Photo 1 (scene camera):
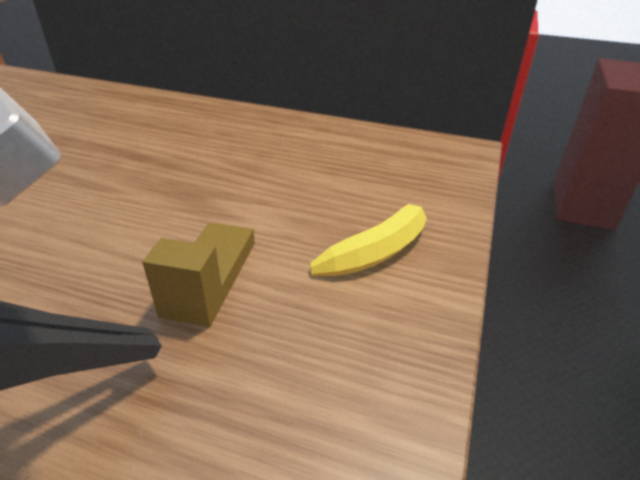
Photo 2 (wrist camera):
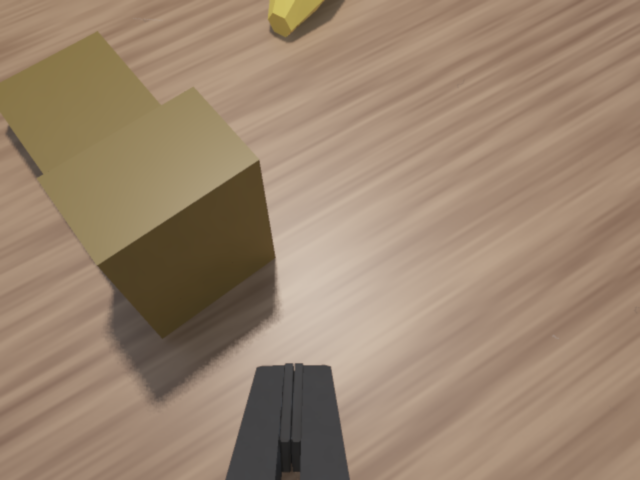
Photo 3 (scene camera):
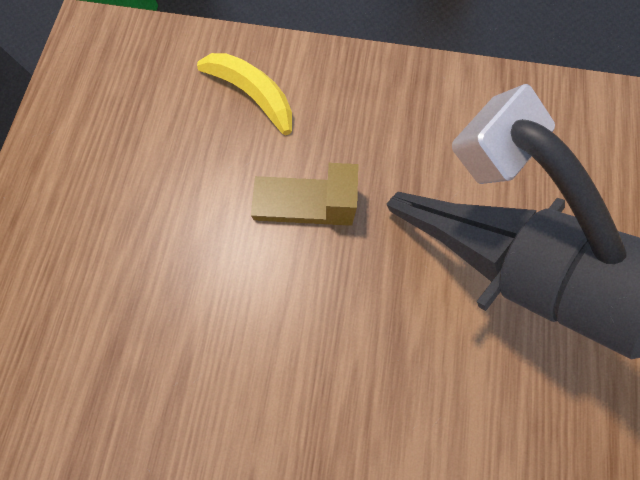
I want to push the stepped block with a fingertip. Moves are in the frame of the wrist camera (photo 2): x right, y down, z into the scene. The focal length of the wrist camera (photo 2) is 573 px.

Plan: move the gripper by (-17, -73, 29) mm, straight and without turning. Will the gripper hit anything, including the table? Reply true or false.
true

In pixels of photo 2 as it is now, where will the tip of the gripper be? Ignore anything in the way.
(238, 102)

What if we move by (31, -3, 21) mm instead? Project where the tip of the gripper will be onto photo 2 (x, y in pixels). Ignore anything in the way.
(409, 348)

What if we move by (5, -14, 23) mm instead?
(316, 306)

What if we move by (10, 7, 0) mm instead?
(338, 405)

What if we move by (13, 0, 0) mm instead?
(349, 377)

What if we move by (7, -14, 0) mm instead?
(324, 317)
